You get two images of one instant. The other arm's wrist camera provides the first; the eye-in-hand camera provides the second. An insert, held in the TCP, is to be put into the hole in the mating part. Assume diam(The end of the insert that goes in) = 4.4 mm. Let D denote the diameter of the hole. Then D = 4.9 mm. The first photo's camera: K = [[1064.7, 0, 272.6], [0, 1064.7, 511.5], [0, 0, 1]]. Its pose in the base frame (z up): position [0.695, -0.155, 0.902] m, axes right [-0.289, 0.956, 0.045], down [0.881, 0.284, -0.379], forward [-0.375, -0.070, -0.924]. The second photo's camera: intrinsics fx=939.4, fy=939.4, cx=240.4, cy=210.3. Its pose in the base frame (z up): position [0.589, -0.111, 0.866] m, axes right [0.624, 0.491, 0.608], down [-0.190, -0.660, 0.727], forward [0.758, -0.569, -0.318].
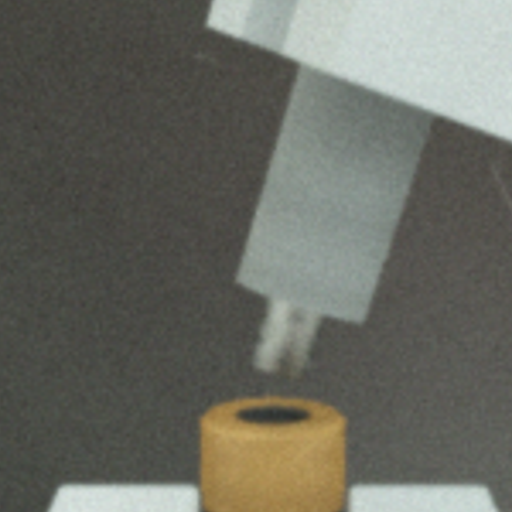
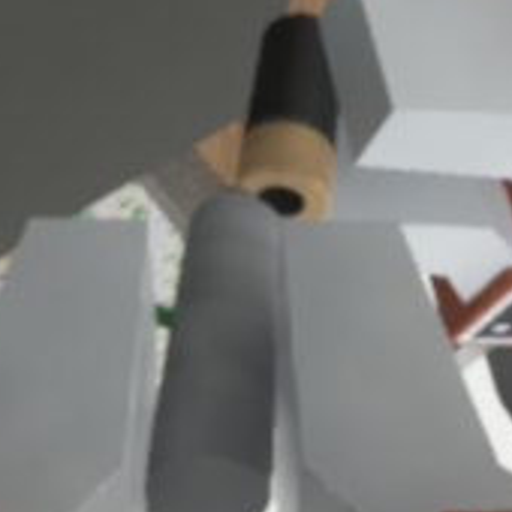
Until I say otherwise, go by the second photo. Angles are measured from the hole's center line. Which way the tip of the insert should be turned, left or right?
It should be turned to the right.
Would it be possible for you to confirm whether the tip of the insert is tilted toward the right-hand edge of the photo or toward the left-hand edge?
It is tilted toward the left-hand edge.
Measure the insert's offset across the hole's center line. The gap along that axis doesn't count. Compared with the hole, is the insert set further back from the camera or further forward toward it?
Further forward
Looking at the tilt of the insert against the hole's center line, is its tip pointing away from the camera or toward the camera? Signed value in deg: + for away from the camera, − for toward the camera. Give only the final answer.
17
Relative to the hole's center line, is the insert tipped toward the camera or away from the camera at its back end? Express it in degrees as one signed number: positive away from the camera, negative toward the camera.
-17
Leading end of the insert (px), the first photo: (277, 369)
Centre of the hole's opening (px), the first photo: (273, 414)
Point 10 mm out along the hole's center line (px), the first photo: (273, 265)
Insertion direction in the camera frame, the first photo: [0.00, 0.94, 0.35]
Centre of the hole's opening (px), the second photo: (280, 202)
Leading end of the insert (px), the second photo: (235, 203)
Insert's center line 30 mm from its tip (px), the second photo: (211, 443)
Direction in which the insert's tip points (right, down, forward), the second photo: [0.05, -0.58, 0.81]
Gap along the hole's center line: 2.1 mm
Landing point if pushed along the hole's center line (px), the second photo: (238, 186)
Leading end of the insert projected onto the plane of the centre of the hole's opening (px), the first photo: (277, 398)
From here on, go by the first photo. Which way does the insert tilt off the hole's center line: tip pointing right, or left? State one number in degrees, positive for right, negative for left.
-17
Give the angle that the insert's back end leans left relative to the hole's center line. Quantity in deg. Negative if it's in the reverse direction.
-17
